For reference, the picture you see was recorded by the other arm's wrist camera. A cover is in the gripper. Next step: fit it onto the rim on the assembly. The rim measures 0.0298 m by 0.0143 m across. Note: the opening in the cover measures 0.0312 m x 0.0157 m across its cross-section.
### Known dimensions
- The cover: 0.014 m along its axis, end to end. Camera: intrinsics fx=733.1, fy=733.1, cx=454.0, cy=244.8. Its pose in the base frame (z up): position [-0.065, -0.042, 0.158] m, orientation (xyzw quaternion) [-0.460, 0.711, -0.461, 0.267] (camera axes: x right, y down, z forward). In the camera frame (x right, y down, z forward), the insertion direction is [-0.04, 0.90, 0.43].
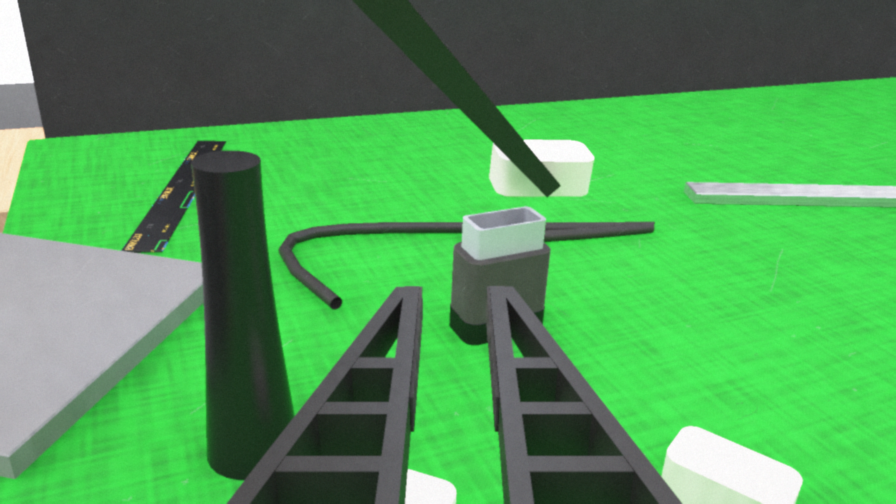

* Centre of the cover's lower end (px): (538, 185)
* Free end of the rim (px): (504, 218)
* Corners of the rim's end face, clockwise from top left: (461, 216), (528, 206), (548, 219), (478, 231)
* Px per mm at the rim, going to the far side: 1.0
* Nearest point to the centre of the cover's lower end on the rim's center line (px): (507, 185)
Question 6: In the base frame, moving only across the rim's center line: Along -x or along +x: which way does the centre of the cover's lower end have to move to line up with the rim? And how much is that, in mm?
+x, 3.9 mm
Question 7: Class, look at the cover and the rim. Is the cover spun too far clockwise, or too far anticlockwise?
clockwise
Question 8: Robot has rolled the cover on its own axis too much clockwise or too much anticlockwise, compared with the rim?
clockwise
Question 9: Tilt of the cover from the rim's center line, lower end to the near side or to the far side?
Far side
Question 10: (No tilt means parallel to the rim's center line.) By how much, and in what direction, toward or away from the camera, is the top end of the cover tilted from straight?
3.8° toward the camera
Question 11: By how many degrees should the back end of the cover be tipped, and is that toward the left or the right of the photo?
2.4°, toward the left.
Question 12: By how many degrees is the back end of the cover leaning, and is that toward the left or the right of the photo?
2.4°, toward the right.
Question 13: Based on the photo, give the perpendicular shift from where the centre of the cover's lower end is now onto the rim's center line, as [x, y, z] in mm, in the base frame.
[3.9, 11.0, 0.0]
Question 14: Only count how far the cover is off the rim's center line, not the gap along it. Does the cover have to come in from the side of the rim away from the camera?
Yes
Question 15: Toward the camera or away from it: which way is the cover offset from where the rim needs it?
Away
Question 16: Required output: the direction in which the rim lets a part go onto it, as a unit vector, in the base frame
[0.00, 0.00, -1.00]
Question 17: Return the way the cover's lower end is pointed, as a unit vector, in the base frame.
[0.08, 0.00, -1.00]
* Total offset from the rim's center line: 11.7 mm
